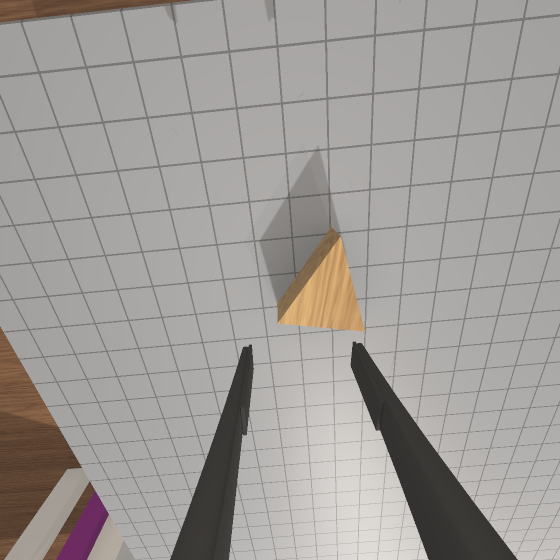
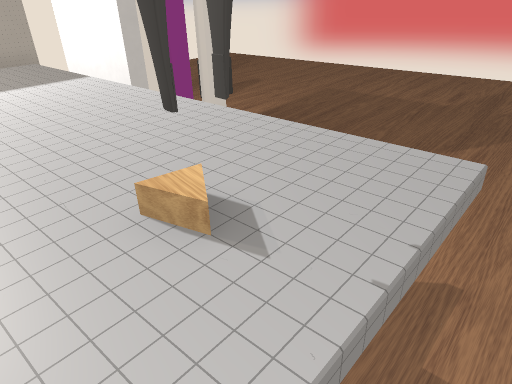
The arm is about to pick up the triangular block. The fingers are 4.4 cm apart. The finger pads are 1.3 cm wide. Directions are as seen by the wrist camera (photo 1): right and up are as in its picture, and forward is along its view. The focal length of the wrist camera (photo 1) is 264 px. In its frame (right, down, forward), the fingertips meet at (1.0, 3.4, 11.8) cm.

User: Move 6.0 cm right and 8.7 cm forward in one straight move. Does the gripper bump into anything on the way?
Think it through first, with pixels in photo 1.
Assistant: Path of the gripper's tip: (302, 355) to (370, 323)
Height above the table: 8.6 cm to 0.7 cm
After 7.8 cm, a finger hits the triangular block at (326, 327).
Answer: Yes.

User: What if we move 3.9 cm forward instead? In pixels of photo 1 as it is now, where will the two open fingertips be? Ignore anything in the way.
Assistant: (259, 337) and (333, 335)

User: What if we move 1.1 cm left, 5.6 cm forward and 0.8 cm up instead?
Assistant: (245, 319) and (312, 317)
